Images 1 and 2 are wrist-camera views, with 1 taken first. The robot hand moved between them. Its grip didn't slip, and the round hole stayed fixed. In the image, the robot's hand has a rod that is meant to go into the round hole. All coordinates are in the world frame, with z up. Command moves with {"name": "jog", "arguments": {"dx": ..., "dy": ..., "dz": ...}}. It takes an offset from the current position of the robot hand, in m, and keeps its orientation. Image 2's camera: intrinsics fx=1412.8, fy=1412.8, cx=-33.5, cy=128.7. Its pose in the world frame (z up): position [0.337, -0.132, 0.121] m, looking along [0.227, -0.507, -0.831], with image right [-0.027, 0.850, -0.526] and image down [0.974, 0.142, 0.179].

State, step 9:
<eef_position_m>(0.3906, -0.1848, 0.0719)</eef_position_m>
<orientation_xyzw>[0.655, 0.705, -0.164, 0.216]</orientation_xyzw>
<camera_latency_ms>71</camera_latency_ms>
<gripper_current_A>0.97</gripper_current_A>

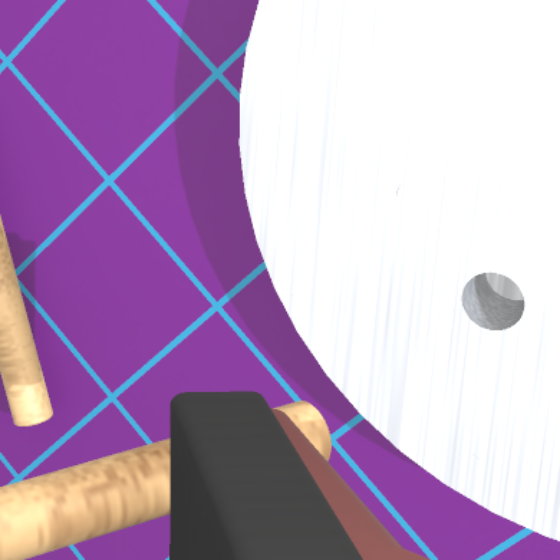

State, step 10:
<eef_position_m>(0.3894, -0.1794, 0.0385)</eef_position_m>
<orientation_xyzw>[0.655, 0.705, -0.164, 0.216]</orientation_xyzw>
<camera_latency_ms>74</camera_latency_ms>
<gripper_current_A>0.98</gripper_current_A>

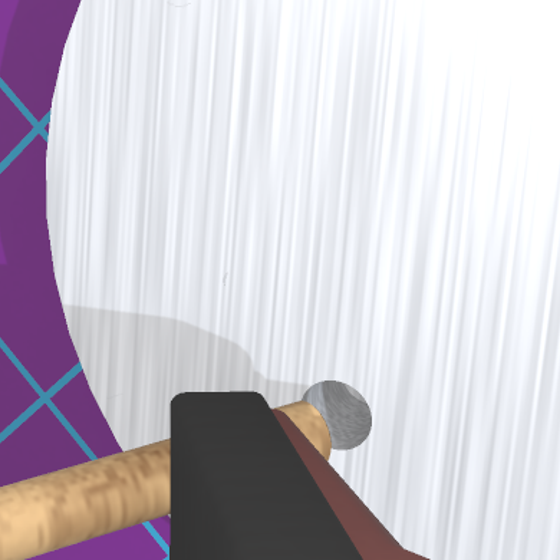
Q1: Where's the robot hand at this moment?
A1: (0.3894, -0.1794, 0.0385)
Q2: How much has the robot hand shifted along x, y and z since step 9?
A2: (-0.0012, 0.0054, -0.0334)
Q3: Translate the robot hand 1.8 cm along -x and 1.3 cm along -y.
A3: {"name": "jog", "arguments": {"dx": -0.0180, "dy": -0.0130, "dz": 0.0000}}
